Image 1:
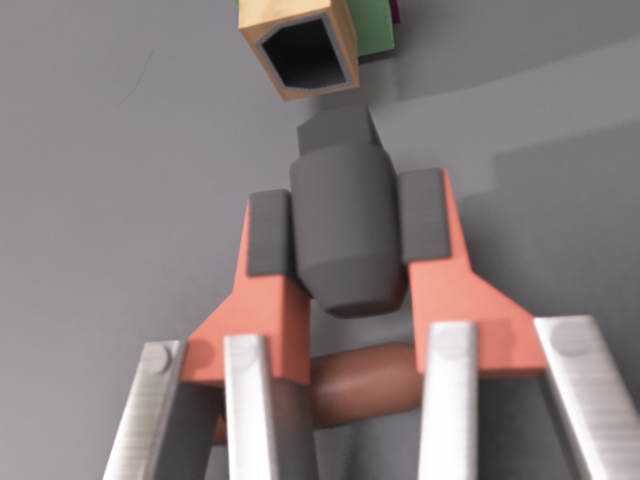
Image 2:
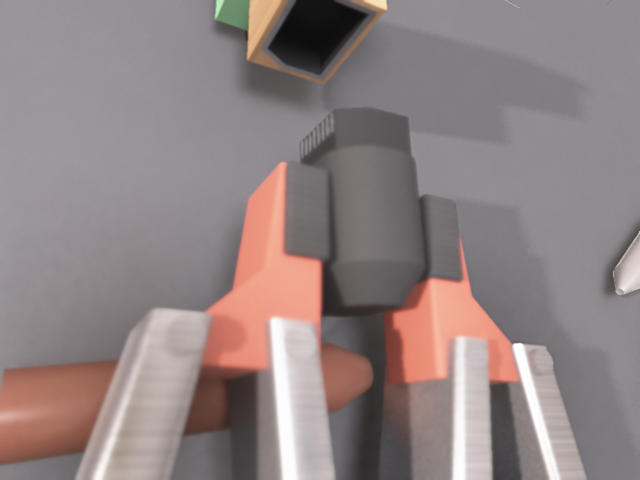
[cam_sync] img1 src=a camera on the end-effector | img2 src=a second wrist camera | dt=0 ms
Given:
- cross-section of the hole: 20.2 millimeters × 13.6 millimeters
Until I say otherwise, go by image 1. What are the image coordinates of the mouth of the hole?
[304, 59]
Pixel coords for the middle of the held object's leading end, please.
[341, 135]
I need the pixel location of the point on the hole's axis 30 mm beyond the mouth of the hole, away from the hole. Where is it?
[306, 190]
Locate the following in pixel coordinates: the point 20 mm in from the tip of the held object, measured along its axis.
[353, 234]
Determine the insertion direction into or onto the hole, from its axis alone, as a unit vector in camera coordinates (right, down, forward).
[-0.03, -0.94, 0.35]
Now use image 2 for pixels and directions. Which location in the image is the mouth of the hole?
[312, 36]
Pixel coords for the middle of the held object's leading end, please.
[347, 132]
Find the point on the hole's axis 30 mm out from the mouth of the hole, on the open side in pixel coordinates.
[313, 174]
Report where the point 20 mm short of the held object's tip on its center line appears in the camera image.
[352, 234]
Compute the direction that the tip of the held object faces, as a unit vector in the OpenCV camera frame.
[-0.04, -0.96, 0.26]
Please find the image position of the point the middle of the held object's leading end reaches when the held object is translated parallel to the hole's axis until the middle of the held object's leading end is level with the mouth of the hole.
[344, 47]
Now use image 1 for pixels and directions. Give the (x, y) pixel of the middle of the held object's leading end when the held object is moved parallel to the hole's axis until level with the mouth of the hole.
[337, 52]
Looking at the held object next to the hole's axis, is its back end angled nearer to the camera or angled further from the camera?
further
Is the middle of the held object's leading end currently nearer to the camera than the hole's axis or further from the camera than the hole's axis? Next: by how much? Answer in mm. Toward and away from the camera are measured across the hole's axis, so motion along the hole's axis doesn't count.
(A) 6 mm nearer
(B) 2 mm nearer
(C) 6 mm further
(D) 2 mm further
B
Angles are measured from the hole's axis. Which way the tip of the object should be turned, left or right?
It should be turned to the right.
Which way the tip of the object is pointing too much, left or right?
It points too much to the left.
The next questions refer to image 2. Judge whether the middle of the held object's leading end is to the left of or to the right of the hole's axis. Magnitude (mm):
6 mm right
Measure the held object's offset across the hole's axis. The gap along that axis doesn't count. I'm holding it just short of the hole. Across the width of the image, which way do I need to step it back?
To the left.
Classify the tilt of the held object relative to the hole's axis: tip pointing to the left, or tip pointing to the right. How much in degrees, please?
1 degree left
